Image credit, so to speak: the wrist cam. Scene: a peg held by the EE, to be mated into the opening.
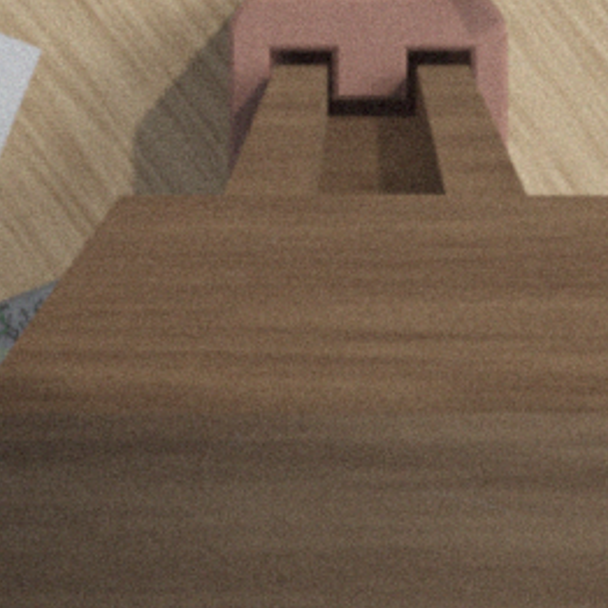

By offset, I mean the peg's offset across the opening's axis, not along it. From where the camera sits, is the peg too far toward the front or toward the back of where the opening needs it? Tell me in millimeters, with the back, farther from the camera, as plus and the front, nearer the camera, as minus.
+0.7 mm
